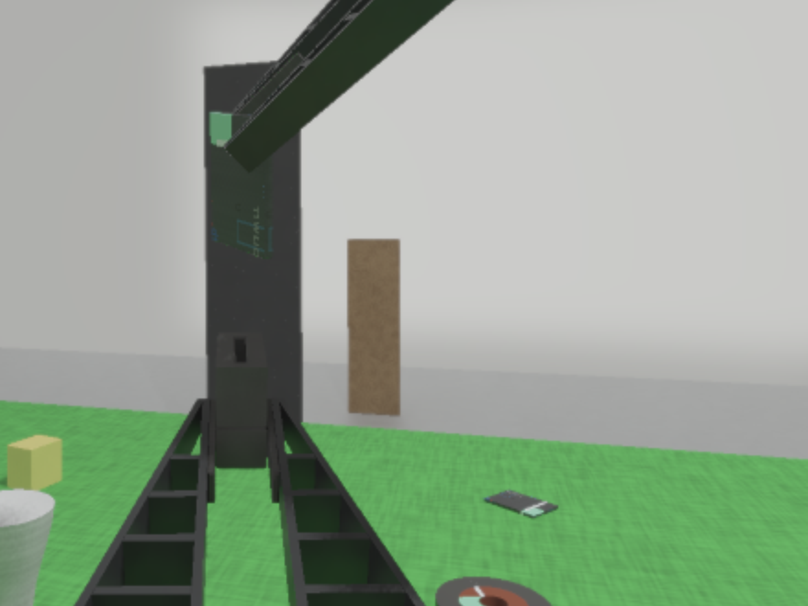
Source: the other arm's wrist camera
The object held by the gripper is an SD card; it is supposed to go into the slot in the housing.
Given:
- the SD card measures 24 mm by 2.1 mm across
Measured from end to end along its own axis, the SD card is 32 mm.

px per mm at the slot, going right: 4.1
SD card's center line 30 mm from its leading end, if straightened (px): (240, 123)
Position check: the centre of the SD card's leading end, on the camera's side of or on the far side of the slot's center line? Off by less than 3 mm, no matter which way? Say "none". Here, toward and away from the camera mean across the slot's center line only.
none
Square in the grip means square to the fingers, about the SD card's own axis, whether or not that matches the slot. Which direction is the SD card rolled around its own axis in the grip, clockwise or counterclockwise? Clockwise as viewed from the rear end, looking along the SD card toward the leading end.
counterclockwise
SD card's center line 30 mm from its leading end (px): (239, 123)
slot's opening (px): (240, 348)
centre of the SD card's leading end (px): (240, 248)
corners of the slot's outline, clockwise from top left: (235, 336), (245, 336), (246, 361), (235, 361)
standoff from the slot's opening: 24.6 mm
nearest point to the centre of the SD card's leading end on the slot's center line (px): (240, 248)
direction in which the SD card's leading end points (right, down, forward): [0.01, 0.98, 0.22]
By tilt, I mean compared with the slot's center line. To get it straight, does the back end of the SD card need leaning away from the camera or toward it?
Away from the camera
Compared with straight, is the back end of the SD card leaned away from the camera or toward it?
Toward the camera
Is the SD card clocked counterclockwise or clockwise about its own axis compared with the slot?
counterclockwise
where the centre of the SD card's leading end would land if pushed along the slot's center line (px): (240, 348)
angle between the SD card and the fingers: 46.0°
